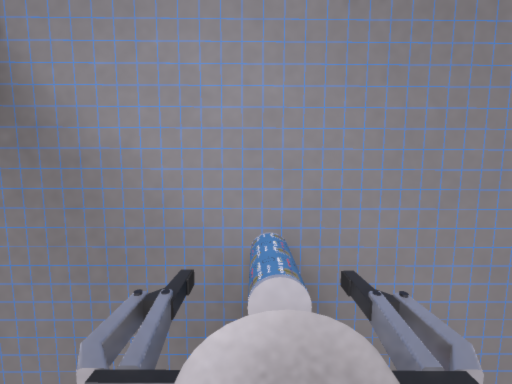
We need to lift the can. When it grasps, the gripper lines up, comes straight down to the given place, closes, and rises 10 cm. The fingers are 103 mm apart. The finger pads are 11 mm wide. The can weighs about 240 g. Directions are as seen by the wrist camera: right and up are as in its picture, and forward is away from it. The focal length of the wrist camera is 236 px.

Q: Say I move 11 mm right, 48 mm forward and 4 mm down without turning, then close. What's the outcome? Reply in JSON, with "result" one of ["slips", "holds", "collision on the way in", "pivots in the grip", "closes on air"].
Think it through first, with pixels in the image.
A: Open fingertips: (220, 262) and (334, 263)
Their height above the table: 111 mm
Way in: clear.
The fingers overlap it by 23 mm from their tips.
They meet a corner or a slope.
That's too steep for friction to hold.
Answer: {"result": "slips"}
